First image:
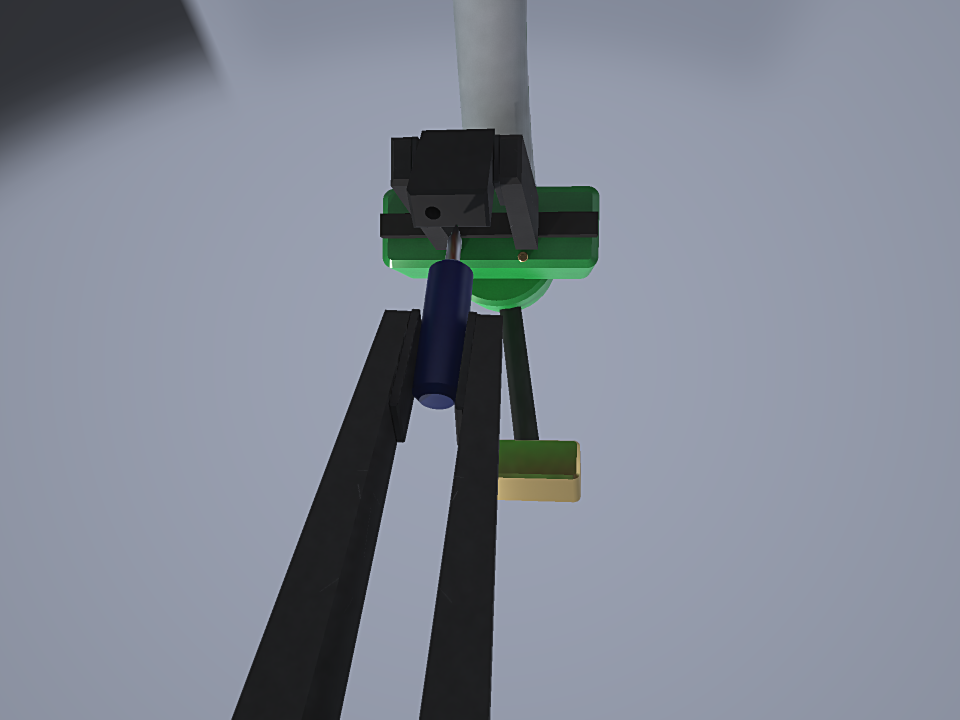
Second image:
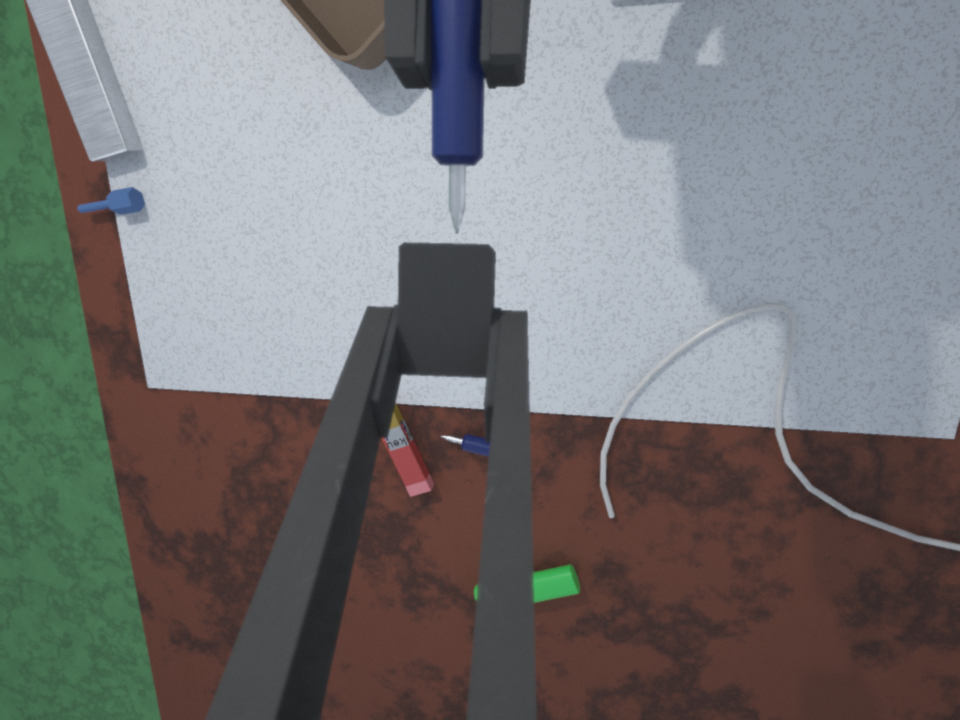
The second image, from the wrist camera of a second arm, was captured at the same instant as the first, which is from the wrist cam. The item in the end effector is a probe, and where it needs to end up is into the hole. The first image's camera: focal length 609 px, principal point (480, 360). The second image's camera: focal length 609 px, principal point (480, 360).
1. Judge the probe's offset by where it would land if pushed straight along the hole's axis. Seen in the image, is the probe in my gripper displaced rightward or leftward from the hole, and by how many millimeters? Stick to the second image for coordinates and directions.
Rightward, 6.6 mm

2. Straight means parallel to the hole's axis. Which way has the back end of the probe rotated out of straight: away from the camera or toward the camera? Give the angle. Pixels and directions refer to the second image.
Toward the camera, 8.7°

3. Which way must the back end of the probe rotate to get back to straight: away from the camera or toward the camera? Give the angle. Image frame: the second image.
Away from the camera, 8.7°

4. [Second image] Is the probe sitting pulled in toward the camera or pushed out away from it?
Pulled in toward the camera, 3.4 mm.

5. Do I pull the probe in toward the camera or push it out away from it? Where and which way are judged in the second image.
Push it out away from the camera, 3.4 mm.

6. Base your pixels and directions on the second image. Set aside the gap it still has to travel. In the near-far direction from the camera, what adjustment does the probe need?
Move it farther from the camera.
